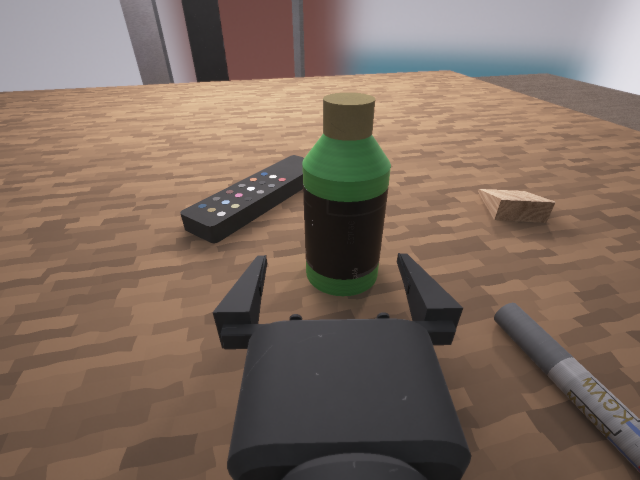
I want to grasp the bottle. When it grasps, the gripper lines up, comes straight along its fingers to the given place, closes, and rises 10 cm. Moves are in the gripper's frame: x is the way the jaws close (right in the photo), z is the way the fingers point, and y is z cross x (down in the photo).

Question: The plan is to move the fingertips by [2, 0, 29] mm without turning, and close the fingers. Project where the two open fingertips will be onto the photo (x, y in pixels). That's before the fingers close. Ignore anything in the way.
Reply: [275, 229] and [391, 227]

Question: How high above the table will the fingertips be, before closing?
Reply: 52 mm

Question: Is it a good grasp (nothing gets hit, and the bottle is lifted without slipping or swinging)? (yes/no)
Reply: no

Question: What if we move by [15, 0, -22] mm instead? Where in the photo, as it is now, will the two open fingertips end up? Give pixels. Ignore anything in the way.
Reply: [292, 287] and [436, 285]

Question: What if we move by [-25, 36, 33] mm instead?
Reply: [240, 271] and [344, 270]

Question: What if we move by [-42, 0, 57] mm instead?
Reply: [212, 207] and [317, 206]

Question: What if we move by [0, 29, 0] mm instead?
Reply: [271, 297] and [390, 295]
